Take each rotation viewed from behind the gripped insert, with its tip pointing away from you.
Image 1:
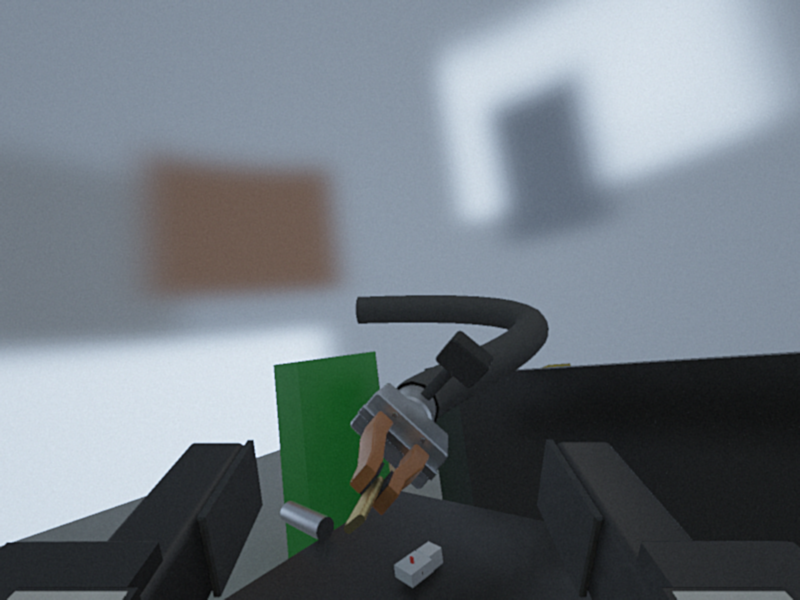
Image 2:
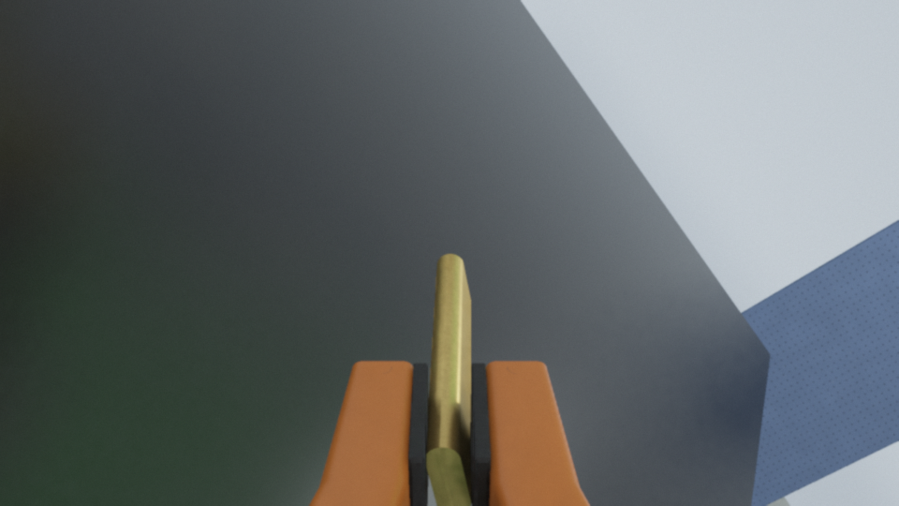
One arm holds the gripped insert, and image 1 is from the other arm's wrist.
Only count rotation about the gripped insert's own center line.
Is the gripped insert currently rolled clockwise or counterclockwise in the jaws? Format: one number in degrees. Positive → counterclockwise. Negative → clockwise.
+10
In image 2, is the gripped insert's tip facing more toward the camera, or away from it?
Away
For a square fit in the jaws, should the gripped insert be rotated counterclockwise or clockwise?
Clockwise
